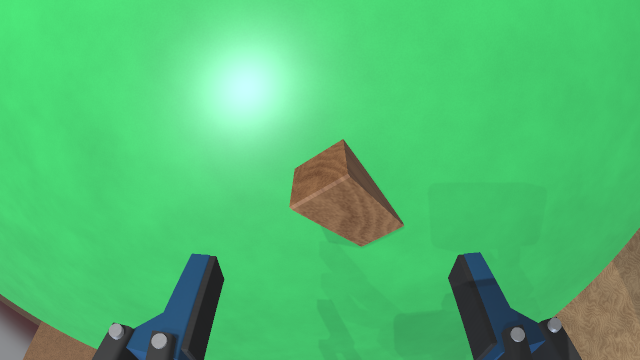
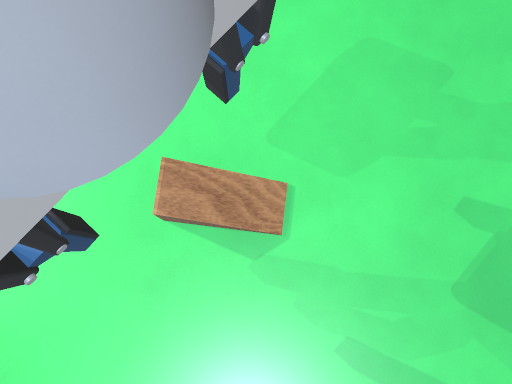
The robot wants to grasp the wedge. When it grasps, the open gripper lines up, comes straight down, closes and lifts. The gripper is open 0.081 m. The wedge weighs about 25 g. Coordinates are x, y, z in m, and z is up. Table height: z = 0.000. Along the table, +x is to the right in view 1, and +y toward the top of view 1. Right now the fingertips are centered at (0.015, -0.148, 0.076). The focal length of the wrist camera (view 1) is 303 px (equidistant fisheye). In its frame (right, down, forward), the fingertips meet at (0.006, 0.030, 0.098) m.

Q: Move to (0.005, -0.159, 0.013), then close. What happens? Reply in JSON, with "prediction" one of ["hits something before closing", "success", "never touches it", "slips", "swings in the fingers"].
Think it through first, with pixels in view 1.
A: Open fingertips: (235, 189) and (389, 189)
Their height above the table: 0.013 m
Way in: clear.
The fingers overlap it by 0.020 m from their tips.
Width at the pads: 0.043 m
Once gripped, the pads press on it about 10° from head-on.
Weight: about 25 g
Center of mass: (345, 198), 0.011 m horizontally from the middle of where it's gripped
The pads can hold that.
Answer: {"prediction": "success"}

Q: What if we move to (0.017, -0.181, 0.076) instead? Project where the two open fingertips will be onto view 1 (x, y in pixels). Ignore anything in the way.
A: (244, 317) and (432, 315)

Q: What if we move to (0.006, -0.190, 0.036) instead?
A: (239, 261) and (391, 262)

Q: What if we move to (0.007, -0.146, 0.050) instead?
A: (216, 216) and (415, 217)

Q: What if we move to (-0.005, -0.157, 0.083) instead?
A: (172, 295) and (397, 303)

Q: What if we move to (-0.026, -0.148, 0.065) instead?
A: (136, 239) and (336, 248)

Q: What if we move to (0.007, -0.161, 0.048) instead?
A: (223, 237) and (406, 238)

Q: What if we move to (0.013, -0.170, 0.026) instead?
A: (249, 222) and (407, 222)
